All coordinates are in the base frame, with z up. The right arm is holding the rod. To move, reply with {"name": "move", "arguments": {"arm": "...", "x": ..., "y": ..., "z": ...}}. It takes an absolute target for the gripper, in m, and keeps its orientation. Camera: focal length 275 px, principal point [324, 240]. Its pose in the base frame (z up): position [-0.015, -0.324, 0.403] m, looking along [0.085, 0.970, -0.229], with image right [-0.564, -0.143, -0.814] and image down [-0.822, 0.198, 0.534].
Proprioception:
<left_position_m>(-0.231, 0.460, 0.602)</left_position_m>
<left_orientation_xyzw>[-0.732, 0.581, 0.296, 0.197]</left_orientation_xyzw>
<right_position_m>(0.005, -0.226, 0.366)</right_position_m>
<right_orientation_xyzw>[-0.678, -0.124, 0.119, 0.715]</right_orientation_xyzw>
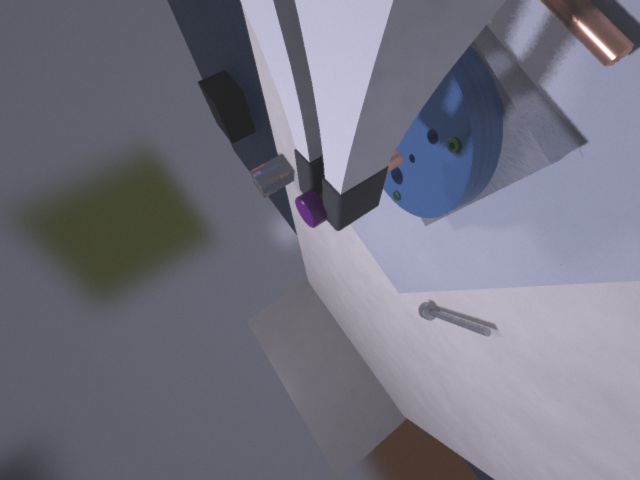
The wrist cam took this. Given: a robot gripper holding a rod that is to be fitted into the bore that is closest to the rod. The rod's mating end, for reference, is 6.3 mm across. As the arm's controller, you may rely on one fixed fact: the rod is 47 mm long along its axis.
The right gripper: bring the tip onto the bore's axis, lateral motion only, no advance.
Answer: {"name": "move", "arguments": {"arm": "right", "x": 0.008, "y": -0.225, "z": 0.366}}
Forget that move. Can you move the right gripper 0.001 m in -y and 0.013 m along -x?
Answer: {"name": "move", "arguments": {"arm": "right", "x": -0.008, "y": -0.227, "z": 0.366}}
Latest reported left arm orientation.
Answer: [-0.732, 0.581, 0.296, 0.197]
